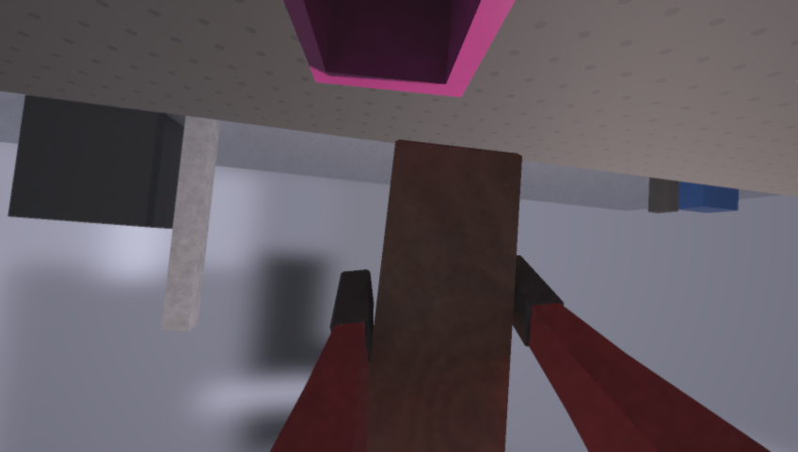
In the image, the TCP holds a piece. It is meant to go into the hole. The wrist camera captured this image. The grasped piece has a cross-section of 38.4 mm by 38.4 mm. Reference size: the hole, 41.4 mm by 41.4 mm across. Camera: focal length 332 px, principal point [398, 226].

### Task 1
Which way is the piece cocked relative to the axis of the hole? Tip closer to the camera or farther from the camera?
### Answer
farther
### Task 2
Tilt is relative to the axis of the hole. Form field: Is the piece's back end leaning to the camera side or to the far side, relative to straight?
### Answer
The back end leans 5° to the camera side.
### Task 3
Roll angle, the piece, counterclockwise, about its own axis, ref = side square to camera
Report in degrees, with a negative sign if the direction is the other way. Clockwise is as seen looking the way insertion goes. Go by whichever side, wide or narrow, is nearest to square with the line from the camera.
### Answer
-8
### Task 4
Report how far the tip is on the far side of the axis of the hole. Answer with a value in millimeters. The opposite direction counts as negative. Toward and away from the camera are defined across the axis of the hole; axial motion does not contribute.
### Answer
28
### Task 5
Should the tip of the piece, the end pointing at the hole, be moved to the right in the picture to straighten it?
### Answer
No
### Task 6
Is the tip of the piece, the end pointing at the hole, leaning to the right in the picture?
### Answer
Yes
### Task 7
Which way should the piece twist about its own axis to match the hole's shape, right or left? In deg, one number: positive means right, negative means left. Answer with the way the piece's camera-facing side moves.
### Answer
2
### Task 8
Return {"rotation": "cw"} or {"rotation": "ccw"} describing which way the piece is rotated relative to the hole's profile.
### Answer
{"rotation": "ccw"}
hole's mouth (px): [388, 41]
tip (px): [448, 165]
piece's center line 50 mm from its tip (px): [434, 308]
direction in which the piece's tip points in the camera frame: [0.11, -0.98, 0.14]
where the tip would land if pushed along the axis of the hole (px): [453, 91]
